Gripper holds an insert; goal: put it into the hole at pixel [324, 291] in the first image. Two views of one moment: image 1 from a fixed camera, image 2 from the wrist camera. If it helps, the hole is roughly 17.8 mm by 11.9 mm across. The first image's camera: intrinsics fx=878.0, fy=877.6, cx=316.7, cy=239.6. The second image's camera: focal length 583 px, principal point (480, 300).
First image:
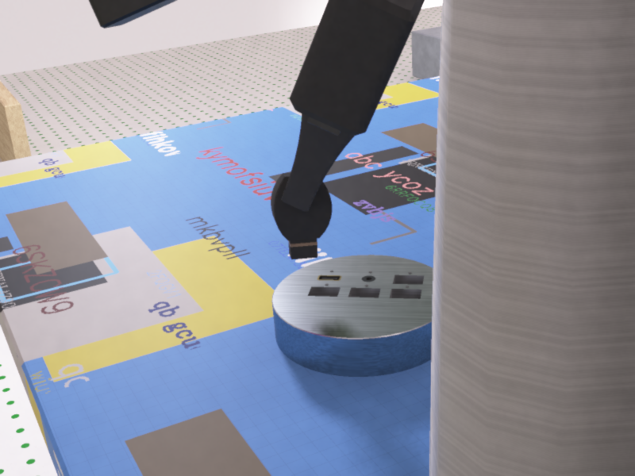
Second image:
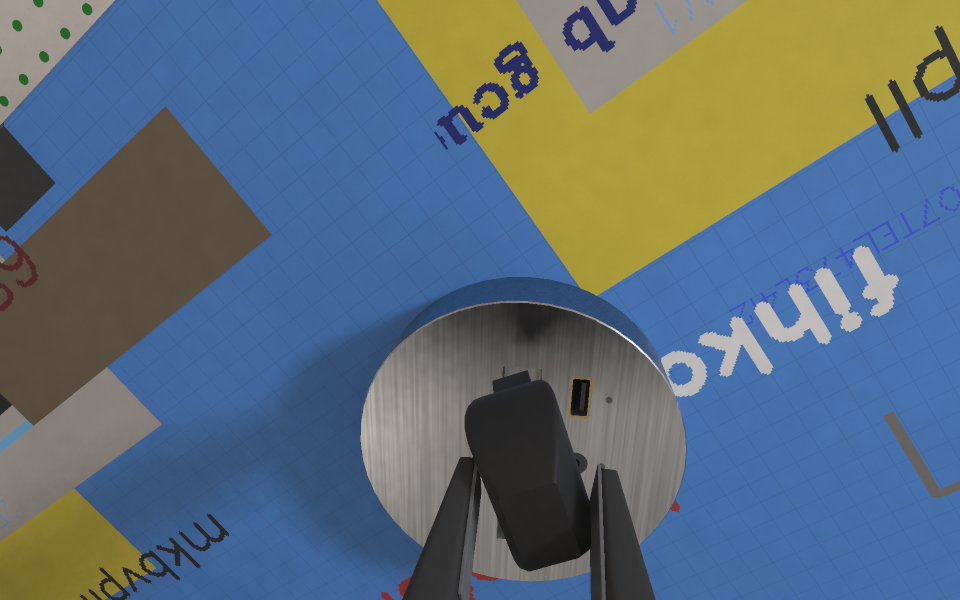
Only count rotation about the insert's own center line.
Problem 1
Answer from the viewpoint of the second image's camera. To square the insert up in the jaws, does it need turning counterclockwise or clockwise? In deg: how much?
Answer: clockwise, 19.5 degrees
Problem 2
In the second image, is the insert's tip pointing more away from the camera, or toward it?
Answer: away
